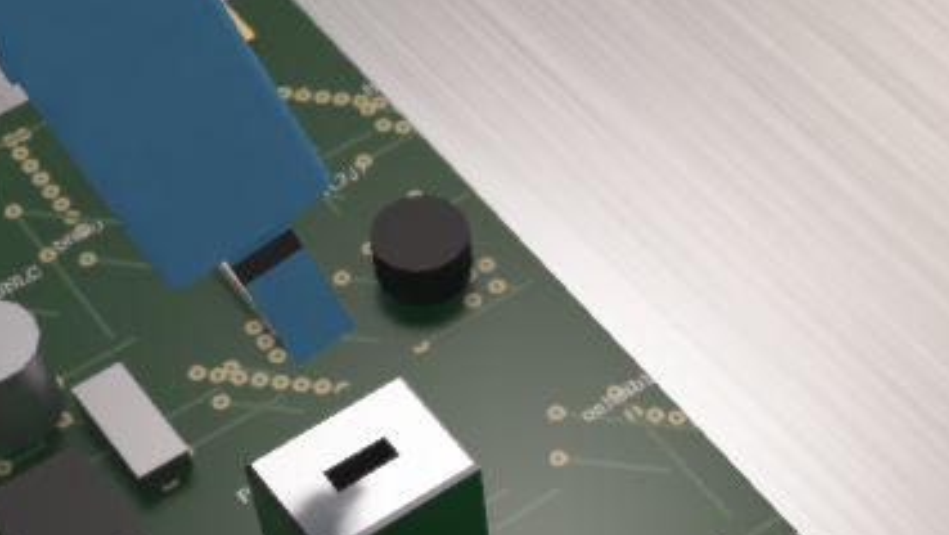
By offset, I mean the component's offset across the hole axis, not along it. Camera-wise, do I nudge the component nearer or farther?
nearer

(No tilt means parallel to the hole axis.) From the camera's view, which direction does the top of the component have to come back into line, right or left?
Right

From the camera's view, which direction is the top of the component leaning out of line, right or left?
Left

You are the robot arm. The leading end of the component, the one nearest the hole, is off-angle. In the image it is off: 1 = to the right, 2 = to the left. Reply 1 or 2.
1

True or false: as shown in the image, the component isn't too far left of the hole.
False

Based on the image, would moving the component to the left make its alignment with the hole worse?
Yes

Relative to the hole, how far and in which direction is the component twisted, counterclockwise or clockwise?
It's twisted 8° clockwise.

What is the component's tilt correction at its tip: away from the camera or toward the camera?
The tip needs 11° away from the camera.

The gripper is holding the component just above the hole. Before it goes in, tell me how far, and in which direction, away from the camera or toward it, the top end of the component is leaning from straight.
11 degrees, away from the camera
